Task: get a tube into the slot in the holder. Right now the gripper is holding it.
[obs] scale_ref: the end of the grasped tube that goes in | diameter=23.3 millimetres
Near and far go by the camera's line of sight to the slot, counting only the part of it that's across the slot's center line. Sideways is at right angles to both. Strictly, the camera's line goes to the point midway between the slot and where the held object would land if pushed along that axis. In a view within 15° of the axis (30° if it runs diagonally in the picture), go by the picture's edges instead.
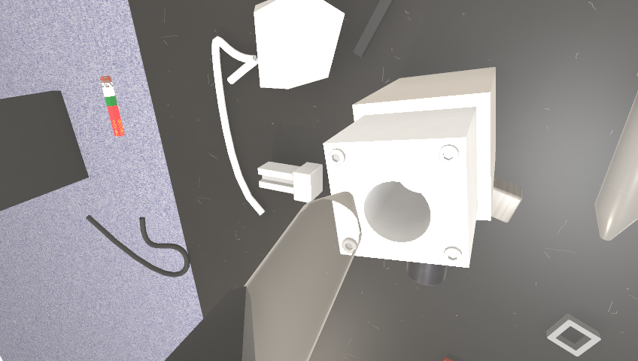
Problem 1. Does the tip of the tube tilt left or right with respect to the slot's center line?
left
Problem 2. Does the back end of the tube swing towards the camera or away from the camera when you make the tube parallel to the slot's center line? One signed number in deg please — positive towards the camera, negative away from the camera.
3
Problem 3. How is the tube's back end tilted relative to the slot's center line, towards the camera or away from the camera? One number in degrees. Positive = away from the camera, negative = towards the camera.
3
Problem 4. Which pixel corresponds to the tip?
(346, 197)
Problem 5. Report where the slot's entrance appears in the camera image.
(396, 212)
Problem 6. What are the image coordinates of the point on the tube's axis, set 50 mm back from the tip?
(294, 286)
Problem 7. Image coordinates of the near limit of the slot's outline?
(415, 188)
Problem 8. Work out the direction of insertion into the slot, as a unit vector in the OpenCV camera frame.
[0.43, -0.37, 0.83]
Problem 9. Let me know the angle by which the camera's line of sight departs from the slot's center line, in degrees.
30 deg
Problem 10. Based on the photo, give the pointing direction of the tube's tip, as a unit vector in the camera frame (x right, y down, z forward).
[0.36, -0.47, 0.81]
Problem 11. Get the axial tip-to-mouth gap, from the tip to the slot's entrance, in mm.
5.5 mm
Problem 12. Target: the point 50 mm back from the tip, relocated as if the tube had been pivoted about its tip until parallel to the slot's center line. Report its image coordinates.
(282, 269)
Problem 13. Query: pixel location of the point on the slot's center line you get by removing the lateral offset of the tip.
(392, 219)
